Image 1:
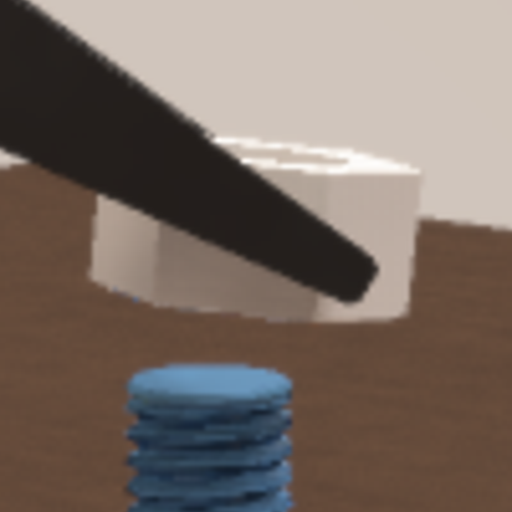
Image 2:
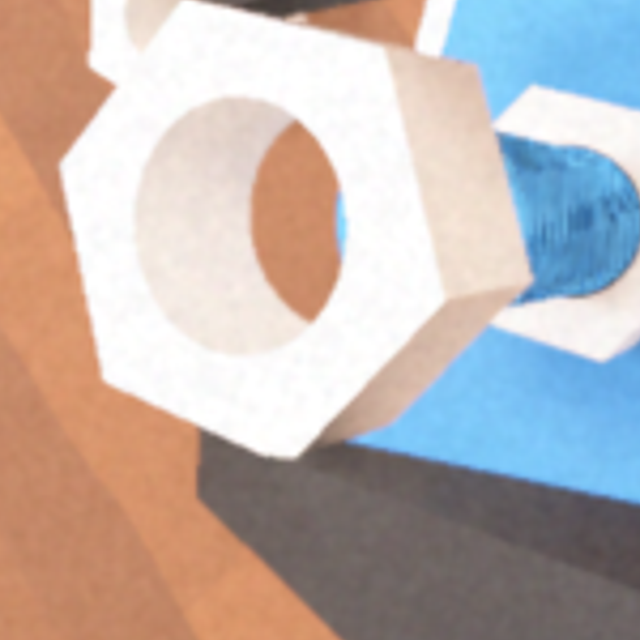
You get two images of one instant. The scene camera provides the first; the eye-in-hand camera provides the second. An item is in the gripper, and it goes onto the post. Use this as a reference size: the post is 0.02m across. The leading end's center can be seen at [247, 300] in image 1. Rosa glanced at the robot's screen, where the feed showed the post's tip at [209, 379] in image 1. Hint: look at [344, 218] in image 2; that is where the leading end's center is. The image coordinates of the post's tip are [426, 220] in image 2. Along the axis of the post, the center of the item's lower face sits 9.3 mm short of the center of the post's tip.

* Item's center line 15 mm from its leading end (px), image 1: [260, 171]
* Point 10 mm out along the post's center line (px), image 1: [209, 294]
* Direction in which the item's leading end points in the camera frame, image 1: [-0.10, 0.98, 0.16]
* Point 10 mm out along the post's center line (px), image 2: [386, 220]
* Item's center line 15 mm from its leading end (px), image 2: [248, 225]
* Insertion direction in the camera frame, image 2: [0.44, 0.04, 0.90]
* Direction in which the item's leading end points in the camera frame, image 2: [0.53, 0.00, 0.85]
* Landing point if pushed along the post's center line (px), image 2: [383, 218]
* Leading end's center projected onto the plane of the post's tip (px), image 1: [246, 379]
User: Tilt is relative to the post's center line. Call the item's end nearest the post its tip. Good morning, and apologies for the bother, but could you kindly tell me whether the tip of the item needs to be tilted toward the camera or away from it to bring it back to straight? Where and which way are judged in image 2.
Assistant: Away
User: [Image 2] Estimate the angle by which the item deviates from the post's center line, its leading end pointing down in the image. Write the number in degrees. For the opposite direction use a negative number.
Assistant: -2
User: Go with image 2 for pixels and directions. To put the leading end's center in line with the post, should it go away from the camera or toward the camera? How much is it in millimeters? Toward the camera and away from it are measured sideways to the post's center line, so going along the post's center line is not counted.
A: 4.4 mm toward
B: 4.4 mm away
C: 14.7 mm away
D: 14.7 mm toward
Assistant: A
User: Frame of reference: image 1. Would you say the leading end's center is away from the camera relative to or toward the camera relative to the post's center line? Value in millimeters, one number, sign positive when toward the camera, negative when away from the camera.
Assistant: -0.6
